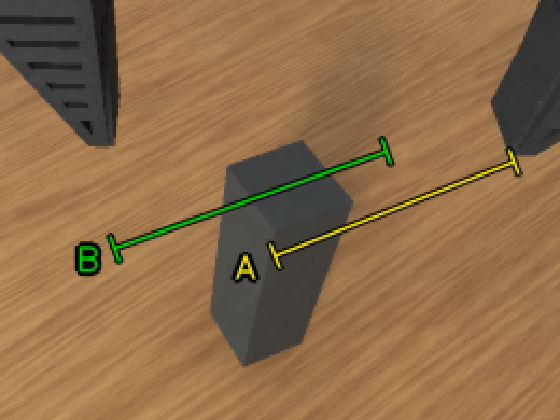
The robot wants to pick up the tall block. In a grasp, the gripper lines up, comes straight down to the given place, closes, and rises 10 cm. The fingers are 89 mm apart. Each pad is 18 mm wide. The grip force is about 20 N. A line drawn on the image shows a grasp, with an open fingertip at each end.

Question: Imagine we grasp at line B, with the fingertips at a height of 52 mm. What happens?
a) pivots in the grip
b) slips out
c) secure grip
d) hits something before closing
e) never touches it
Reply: c
